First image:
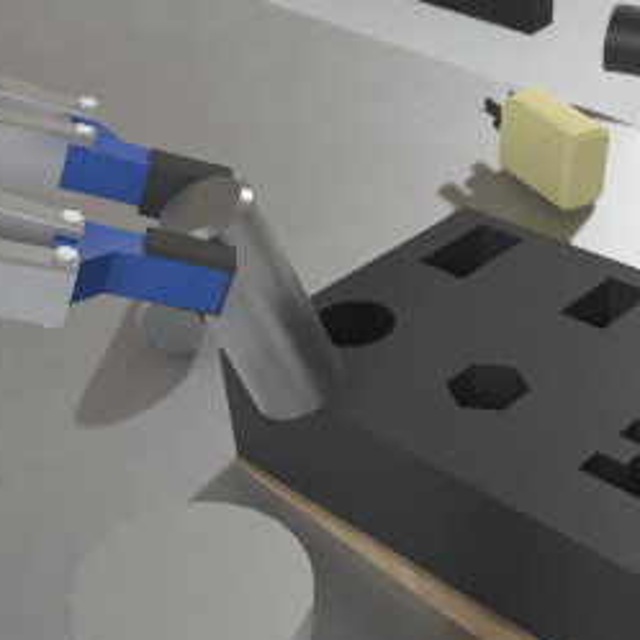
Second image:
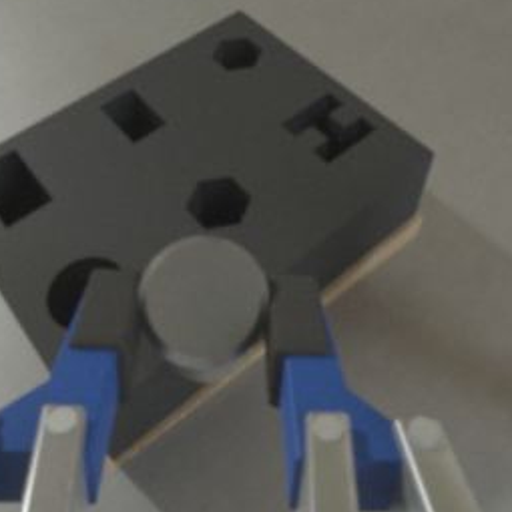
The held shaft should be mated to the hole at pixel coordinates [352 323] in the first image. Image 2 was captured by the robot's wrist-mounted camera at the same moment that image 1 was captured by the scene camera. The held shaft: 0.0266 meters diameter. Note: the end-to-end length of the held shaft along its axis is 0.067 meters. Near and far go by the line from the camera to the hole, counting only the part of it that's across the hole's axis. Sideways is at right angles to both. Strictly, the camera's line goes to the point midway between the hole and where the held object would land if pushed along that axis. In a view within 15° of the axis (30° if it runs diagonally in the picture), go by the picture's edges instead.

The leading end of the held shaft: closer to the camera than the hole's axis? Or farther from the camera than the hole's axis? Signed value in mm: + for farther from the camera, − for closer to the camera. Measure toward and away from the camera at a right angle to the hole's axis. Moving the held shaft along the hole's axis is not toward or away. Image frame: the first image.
-40.2

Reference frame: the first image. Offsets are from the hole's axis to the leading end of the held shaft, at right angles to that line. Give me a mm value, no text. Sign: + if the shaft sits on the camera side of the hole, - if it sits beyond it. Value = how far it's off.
40.2

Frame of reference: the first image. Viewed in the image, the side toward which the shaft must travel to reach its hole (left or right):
Right

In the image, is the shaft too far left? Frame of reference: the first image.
Yes

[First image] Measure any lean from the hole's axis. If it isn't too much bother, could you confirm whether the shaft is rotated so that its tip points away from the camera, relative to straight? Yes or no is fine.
Yes

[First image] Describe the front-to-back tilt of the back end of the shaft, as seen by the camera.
Leaning toward the camera

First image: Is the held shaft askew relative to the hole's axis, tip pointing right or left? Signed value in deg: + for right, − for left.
+16
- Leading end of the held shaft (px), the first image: [302, 389]
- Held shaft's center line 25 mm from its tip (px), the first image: [267, 325]
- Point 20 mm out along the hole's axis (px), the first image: [346, 267]
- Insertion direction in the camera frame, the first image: [0.08, 0.84, 0.54]
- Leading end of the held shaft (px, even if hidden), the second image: [205, 335]
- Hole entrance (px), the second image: [87, 292]
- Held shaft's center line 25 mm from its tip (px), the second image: [205, 324]
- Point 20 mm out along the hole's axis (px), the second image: [71, 262]
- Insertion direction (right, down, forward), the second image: [0.05, 0.62, 0.78]
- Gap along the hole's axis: 5.7 mm
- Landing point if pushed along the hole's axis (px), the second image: [207, 342]
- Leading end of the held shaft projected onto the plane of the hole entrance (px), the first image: [304, 405]
